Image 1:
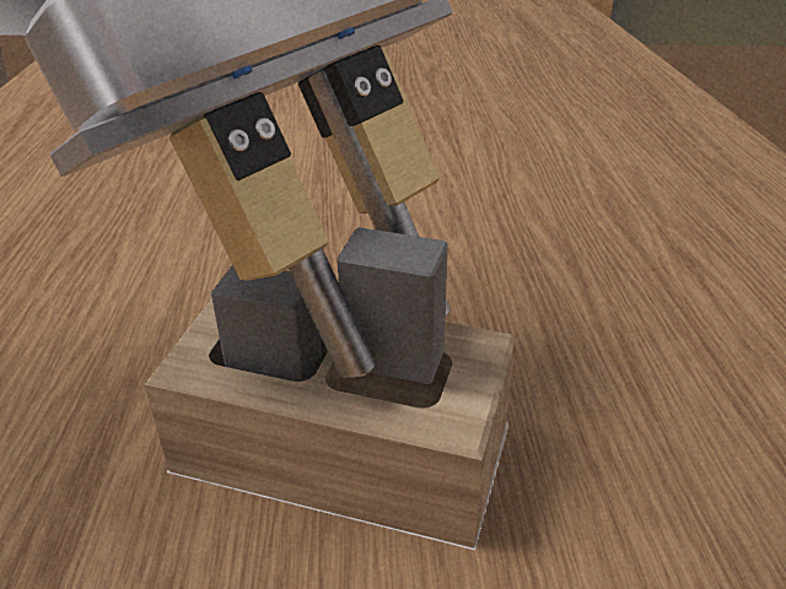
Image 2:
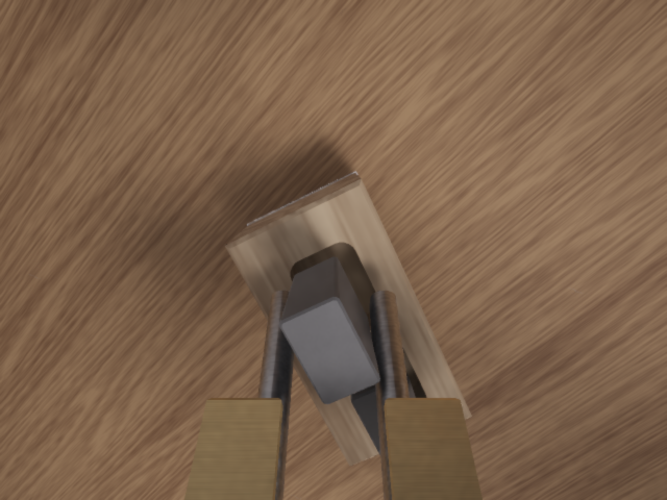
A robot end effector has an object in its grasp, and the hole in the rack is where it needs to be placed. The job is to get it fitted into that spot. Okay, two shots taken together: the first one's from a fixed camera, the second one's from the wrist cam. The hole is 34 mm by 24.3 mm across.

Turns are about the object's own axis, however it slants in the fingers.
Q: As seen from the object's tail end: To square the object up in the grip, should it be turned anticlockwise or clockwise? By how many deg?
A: Clockwise, 26°
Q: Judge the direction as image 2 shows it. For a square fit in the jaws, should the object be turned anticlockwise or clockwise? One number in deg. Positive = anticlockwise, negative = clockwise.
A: -26
